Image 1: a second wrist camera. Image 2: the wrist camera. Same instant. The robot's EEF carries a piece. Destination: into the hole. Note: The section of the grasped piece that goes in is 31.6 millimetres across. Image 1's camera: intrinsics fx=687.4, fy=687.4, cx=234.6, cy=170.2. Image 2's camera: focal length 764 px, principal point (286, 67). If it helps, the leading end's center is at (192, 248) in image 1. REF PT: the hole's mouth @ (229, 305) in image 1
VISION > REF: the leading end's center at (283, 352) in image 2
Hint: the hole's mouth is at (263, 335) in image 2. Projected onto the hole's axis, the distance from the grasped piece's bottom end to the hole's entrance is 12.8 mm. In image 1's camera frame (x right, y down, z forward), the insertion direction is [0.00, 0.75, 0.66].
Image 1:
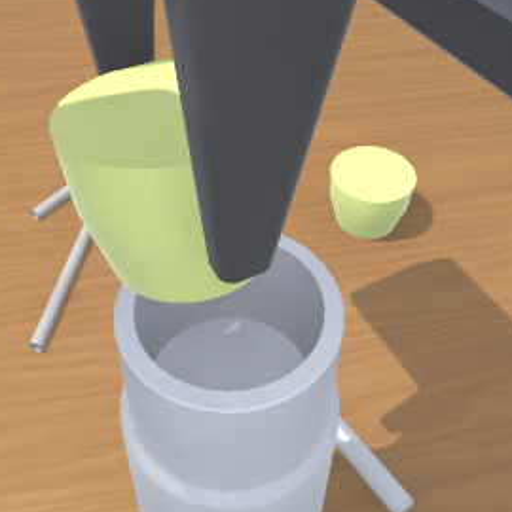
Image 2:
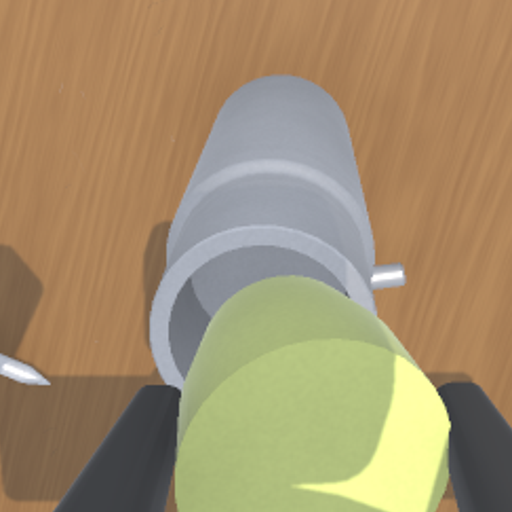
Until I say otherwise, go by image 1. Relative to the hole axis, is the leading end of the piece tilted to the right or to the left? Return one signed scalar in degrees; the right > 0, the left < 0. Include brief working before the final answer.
Leading end at (192, 248)
20 mm back along its center line: (176, 136)
If it were straight, that would be at (185, 149)
The difference has a component of 9.7 px to the left
At about 7.21 px/mm, that's 9.7 / 7.21 = 1.3 mm
Its back end leans asin(1.3 / 20) = 4° that way, so its leading end points to the right
=> 4
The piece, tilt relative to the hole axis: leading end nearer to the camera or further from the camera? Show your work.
If it were straight, the piece would be seen about 42° from end-on
It's seen about 52° from end-on
Its back end leans 52 - 42 = 10° further from the camera, so its leading end points nearer to the camera
=> Nearer
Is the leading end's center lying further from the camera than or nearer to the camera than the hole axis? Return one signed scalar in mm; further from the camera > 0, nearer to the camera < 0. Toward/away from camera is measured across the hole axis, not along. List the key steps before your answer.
Image 1: leading end at (192, 248), hole at (229, 305)
Image 2: leading end at (283, 352), hole at (263, 335)
Let g be the gap along the axis, d the offset away from image 1's camera, and s the offset to the right in image 1
s ≈ -5.7 mm
In image 1 it looks 8.8 mm out along the axis: 0.61 g + 0.79 d + 0.03 s = 8.8
In image 2 it looks 3.1 mm across the axis (right is positive): 0.95 d - 0.31 s = 3.1
Solving: g = 12.9 mm, d = 1.4 mm
=> 1.4
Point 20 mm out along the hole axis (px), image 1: (228, 221)
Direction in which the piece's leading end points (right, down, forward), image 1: [0.08, 0.85, 0.52]
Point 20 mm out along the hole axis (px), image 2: (256, 410)
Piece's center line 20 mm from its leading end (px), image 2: (309, 441)
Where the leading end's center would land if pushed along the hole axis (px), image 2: (284, 309)
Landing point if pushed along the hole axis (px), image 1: (195, 299)
